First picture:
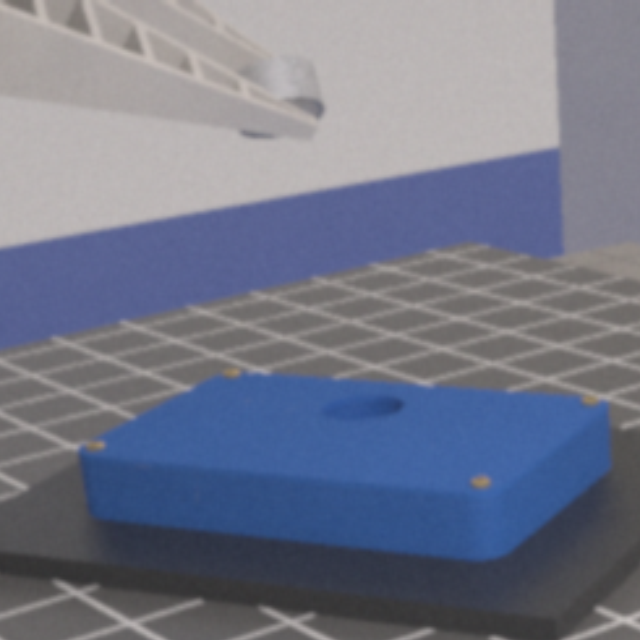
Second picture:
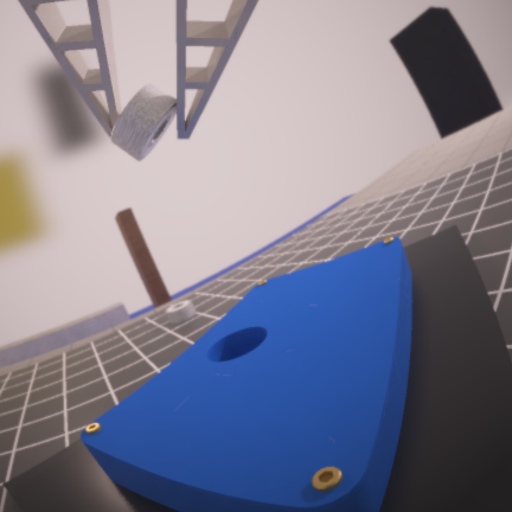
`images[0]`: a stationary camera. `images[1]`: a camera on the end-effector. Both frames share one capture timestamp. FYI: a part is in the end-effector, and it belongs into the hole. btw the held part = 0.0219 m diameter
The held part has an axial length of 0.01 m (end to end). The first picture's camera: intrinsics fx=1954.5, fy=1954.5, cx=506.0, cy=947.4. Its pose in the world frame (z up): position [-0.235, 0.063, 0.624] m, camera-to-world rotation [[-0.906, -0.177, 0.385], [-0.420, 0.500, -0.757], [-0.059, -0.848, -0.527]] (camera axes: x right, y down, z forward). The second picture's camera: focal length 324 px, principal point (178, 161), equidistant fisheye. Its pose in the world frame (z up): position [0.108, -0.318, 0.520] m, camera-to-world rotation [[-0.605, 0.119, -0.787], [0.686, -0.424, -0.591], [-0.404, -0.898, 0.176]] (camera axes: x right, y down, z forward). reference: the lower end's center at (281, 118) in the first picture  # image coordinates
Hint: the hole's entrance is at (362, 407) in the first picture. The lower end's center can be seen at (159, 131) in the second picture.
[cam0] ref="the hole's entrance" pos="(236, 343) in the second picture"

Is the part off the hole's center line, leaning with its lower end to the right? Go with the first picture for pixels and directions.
yes
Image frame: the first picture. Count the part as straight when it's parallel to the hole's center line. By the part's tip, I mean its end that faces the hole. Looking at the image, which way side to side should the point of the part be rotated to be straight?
Left
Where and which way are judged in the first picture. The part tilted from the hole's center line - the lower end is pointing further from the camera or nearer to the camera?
nearer
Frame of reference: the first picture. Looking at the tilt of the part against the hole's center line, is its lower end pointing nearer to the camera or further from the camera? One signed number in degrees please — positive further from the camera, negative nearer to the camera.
-30.3
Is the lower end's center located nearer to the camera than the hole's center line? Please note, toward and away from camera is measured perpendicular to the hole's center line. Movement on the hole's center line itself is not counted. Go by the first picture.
yes
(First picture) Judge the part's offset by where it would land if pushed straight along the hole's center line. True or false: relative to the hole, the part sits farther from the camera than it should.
False
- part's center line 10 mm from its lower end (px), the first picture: (270, 78)
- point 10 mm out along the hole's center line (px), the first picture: (358, 369)
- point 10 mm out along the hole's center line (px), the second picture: (225, 319)
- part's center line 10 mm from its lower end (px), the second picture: (133, 113)
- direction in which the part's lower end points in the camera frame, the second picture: [0.82, 0.57, -0.05]
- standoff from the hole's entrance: 74.1 mm
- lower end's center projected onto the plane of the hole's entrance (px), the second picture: (258, 352)
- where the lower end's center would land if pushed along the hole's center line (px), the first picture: (314, 419)
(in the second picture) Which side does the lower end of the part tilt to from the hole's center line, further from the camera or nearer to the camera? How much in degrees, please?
4.9° further
